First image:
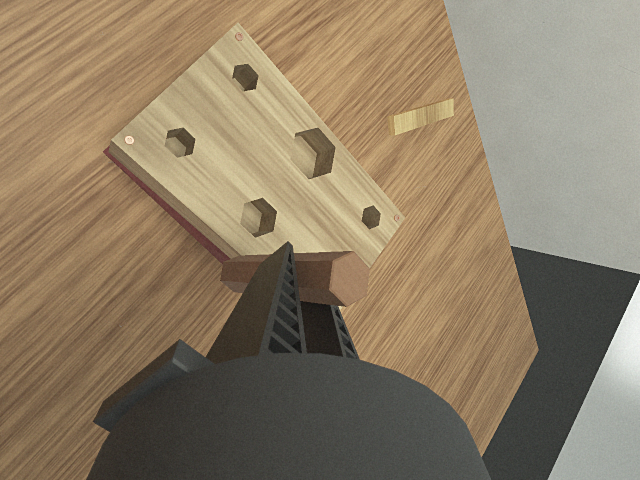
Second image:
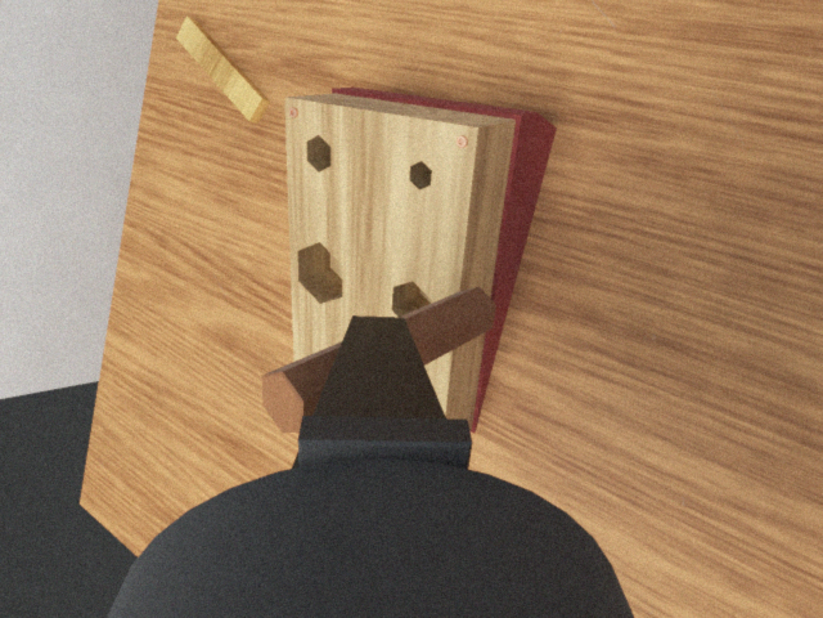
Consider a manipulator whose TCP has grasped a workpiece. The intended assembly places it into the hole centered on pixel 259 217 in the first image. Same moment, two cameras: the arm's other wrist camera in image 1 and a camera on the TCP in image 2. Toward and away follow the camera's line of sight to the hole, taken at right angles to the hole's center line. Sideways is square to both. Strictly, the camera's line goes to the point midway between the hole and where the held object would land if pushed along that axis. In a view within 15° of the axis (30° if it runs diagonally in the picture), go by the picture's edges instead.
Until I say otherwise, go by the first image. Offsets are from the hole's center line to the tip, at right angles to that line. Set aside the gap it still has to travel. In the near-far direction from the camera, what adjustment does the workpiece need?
Move it farther from the camera.
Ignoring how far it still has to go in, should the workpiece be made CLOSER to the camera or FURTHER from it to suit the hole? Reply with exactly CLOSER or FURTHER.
FURTHER
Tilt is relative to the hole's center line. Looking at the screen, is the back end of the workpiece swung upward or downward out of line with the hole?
upward
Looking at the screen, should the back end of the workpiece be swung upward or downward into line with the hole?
downward
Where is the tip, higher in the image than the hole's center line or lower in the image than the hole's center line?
Lower
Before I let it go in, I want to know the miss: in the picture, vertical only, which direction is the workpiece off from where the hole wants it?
Down
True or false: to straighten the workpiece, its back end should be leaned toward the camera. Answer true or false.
true
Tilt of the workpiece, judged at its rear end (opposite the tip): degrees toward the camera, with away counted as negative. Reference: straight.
-6.4°
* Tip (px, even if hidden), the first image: (236, 273)
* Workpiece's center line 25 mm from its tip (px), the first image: (257, 274)
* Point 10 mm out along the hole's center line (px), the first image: (265, 216)
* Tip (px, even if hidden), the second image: (476, 309)
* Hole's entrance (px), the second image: (411, 305)
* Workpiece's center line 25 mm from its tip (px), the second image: (438, 327)
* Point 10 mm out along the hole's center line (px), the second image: (398, 313)
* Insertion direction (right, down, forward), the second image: [0.54, -0.35, 0.77]
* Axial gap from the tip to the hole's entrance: 0.0027 m
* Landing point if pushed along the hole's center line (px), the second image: (479, 306)
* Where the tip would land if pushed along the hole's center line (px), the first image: (234, 273)
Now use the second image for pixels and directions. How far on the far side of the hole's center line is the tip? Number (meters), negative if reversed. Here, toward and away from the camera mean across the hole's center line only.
-0.0287
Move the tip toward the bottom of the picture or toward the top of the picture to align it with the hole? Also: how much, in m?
0.0167 m up
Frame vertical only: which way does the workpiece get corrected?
Toward the top
